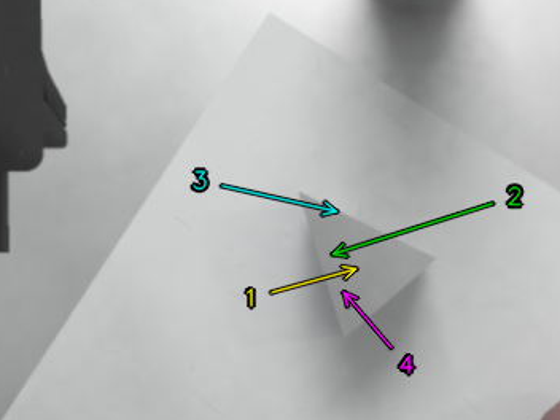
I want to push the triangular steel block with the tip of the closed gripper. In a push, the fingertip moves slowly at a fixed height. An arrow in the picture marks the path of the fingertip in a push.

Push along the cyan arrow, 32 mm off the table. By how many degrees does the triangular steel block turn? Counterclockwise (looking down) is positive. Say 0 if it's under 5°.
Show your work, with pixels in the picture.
The push goes from (221, 185) to (336, 211).
In the picture, it goes mostly right.
The center of mass is at (359, 266).
The push's line passes above the center of mass.
Pushing right, above the center of mass, turns it clockwise.
Answer: -35
